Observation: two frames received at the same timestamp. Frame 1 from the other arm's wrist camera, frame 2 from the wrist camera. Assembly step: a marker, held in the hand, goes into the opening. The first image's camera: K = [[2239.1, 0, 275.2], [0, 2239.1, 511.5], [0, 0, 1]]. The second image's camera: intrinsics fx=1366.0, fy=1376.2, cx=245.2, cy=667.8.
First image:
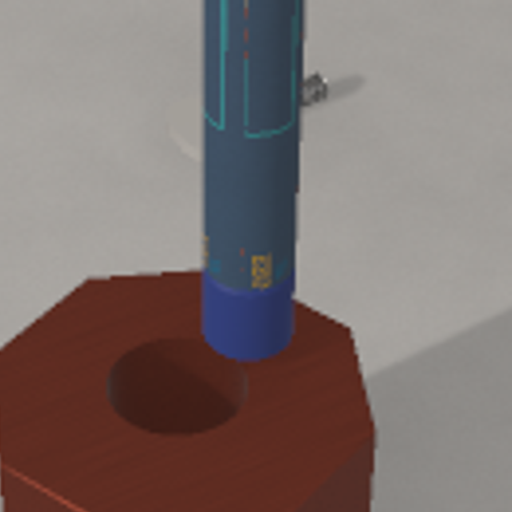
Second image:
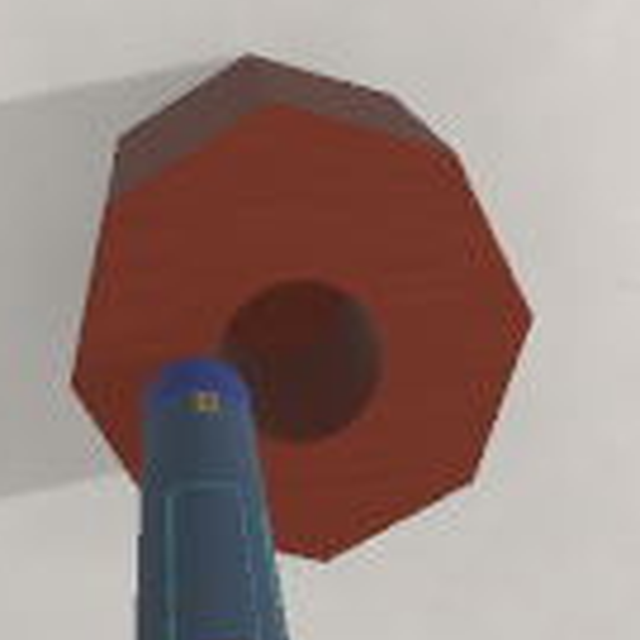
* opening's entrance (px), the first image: (177, 385)
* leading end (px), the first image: (247, 335)
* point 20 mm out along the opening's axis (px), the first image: (175, 268)
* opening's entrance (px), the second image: (299, 364)
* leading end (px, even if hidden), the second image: (197, 405)
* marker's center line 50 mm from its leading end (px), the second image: (209, 613)
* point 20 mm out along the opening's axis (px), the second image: (317, 426)
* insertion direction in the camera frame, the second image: [-0.05, -0.50, 0.87]
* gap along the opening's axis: 1.5 mm
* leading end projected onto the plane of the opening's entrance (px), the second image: (196, 401)
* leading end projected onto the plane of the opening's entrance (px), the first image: (247, 343)

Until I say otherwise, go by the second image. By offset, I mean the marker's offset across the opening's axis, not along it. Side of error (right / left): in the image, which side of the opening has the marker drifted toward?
Left

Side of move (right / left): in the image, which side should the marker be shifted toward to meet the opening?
Right

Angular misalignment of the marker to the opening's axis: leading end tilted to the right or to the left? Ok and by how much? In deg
0°

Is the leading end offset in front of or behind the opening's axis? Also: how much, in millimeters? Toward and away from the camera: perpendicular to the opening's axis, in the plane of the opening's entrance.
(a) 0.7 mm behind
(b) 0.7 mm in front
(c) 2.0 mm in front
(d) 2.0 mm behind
d

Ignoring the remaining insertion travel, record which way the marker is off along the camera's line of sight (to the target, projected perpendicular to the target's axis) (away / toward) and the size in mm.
Away, 2.0 mm
